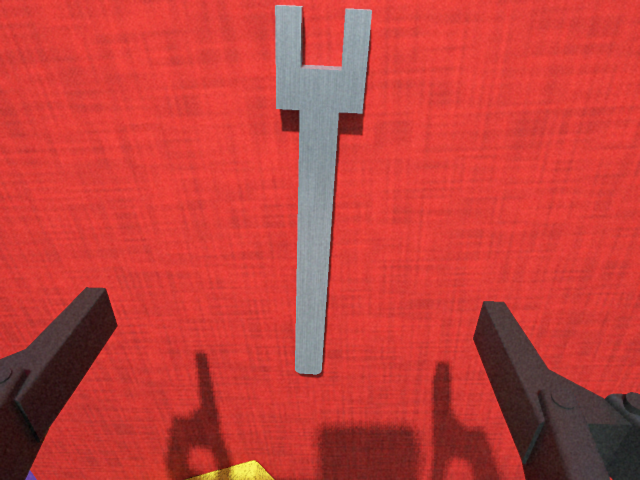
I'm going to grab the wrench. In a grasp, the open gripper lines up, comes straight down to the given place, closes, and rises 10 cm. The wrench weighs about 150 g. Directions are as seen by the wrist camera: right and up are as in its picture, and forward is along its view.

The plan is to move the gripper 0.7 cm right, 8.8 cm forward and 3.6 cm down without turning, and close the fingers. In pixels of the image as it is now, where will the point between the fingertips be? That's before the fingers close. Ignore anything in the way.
[318, 355]

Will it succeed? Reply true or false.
true

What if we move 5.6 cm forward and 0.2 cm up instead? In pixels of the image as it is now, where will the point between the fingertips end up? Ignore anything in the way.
[301, 286]

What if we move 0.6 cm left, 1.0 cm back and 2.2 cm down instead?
[268, 403]

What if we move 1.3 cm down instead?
[293, 357]
